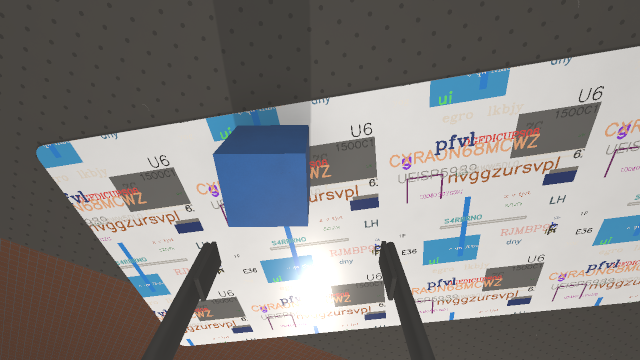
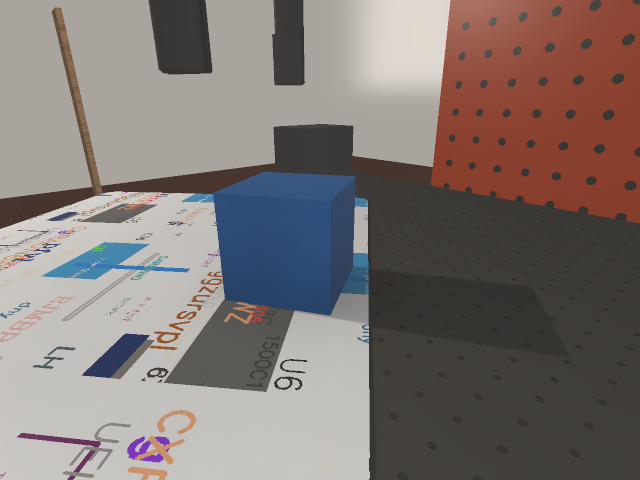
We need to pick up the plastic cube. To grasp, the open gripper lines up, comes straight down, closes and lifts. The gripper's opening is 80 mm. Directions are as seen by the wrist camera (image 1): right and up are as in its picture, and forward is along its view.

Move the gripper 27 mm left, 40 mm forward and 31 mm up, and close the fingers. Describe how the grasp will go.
It's held firmly, and lifts cleanly.

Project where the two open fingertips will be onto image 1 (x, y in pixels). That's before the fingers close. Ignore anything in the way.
(200, 187) and (324, 186)

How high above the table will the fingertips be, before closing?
51 mm
